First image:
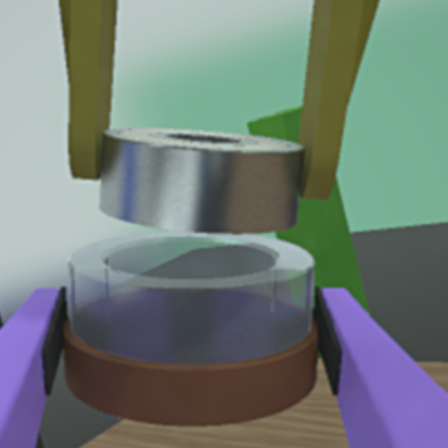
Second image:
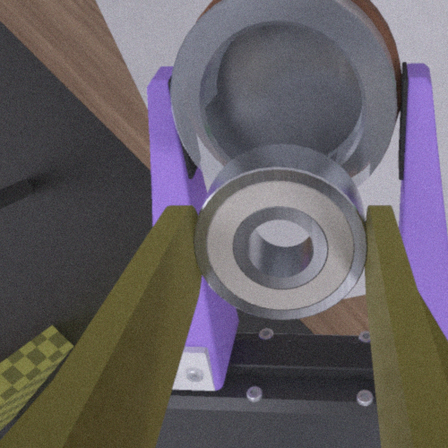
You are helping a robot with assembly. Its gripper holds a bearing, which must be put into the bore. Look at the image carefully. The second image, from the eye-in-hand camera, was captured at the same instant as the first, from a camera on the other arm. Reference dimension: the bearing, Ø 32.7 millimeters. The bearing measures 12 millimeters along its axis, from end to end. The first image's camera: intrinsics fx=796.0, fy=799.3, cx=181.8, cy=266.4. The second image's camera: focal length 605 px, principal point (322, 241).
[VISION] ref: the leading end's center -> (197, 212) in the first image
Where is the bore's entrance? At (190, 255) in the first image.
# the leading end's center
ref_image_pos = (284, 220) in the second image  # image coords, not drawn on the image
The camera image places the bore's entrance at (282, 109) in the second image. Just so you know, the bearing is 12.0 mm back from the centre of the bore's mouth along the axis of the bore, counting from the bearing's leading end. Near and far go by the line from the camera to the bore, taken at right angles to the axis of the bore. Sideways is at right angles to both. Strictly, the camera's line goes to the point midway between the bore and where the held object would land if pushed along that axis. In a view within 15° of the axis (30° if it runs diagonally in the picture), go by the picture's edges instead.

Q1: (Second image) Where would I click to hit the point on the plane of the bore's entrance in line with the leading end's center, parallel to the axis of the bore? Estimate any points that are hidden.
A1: (291, 195)
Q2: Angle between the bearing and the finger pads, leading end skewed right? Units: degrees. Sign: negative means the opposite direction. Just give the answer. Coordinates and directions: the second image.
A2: 0
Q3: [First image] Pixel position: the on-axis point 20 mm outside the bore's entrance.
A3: (191, 150)
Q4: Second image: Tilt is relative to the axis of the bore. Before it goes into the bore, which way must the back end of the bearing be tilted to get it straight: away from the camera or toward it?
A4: The back end must be tilted 2° away from the camera.
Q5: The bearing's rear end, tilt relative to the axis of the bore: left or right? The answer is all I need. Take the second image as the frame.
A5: Right
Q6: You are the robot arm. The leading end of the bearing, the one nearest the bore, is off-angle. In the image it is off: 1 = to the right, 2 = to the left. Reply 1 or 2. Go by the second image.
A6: 2
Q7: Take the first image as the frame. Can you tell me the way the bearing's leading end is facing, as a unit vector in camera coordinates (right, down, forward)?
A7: [-0.07, 0.97, 0.25]
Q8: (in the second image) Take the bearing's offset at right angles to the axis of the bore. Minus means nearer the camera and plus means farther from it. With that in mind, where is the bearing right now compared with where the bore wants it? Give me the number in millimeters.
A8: +17.7 mm
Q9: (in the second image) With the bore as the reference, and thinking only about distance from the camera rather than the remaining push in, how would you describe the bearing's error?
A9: Further from the camera than the target
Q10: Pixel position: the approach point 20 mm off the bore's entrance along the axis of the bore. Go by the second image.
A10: (266, 142)
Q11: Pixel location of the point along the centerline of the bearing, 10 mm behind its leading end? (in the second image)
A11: (281, 243)
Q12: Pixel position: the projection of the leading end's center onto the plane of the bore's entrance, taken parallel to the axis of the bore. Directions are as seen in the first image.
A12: (197, 282)
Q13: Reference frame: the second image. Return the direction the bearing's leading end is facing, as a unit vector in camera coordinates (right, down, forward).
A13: [0.01, -0.48, 0.88]
